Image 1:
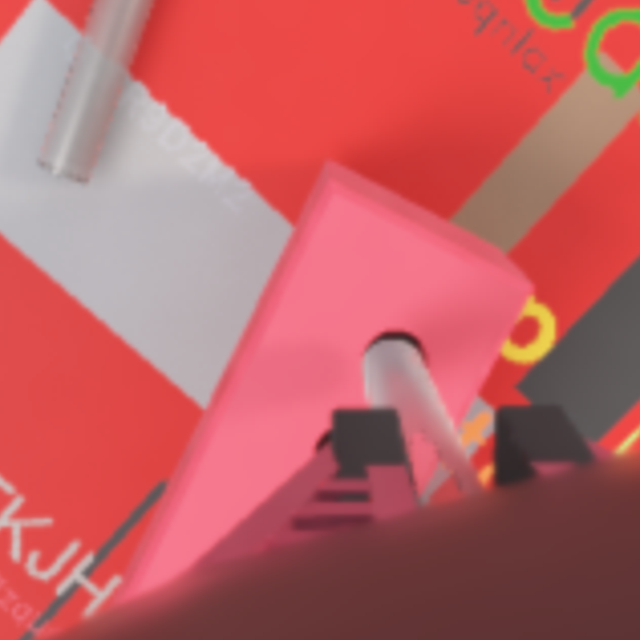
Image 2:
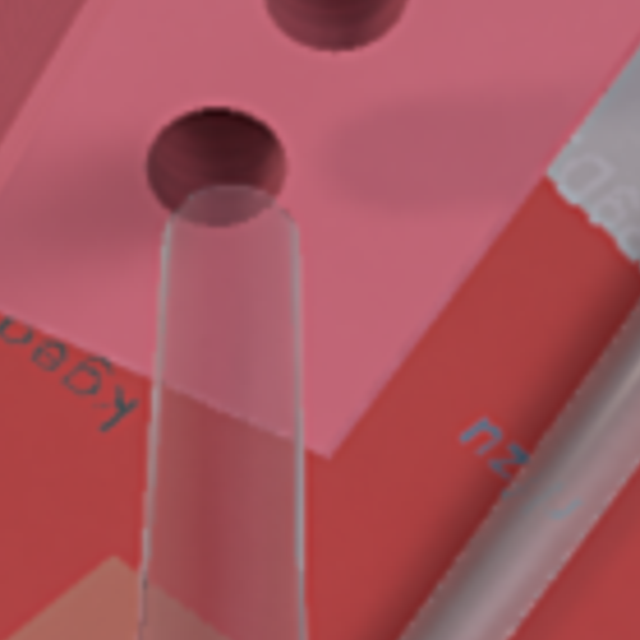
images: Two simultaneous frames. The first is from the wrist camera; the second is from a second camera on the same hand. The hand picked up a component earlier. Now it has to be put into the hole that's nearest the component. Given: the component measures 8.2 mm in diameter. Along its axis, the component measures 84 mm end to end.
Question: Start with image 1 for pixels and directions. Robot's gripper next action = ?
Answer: Shift the component 1 mm right. Then push it straight in.

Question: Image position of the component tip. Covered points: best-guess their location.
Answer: (390, 369)

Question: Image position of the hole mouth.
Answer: (394, 362)

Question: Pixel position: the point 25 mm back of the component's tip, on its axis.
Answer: (407, 411)

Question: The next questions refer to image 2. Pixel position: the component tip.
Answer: (231, 236)

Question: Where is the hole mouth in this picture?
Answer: (216, 167)

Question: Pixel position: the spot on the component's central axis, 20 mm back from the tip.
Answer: (226, 444)

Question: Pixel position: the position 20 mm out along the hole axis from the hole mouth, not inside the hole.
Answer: (220, 358)

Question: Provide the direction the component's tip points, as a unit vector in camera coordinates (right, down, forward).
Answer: [0.05, -0.69, 0.72]

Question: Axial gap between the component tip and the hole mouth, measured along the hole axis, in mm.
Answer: 7 mm

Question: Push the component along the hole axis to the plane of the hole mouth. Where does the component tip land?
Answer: (229, 173)

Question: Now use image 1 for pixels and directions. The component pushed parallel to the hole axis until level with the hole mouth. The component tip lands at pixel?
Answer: (388, 359)
